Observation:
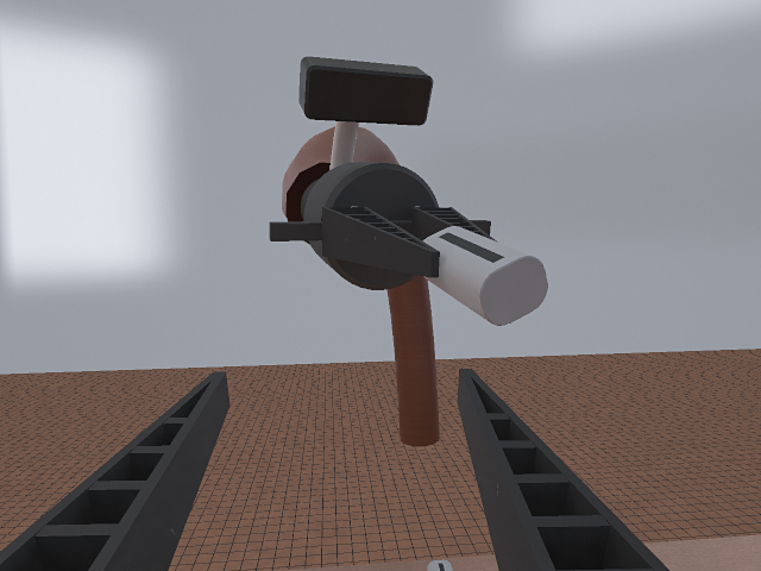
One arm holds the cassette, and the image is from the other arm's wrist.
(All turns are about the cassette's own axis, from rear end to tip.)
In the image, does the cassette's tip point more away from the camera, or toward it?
Toward
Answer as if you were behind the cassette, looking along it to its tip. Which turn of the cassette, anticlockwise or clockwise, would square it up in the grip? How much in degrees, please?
Anticlockwise, 24 deg
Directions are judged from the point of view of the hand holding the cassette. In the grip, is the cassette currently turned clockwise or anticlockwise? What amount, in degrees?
Clockwise, 24 deg
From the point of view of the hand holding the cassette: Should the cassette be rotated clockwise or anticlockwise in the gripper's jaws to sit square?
Anticlockwise
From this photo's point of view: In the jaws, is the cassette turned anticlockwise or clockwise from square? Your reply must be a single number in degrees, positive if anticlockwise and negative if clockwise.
24
